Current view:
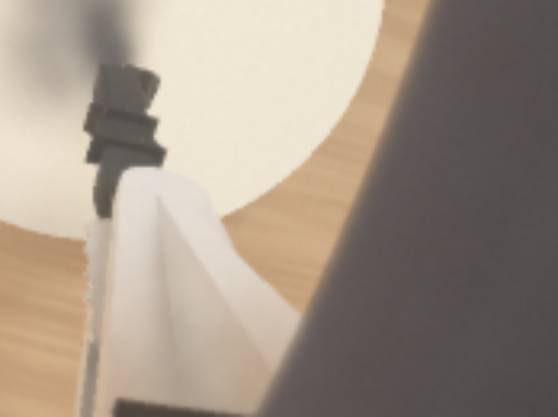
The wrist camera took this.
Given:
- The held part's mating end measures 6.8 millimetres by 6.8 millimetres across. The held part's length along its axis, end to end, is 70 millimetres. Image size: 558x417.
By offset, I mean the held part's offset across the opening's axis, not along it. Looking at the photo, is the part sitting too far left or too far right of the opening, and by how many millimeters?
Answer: Too far left, 3.0 mm
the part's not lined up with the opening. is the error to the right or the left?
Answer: to the left
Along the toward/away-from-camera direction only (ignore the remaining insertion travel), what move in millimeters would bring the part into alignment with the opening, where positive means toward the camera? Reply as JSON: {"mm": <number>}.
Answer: {"mm": -1.5}
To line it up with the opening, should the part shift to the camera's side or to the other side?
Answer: the other side
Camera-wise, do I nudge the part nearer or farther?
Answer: farther
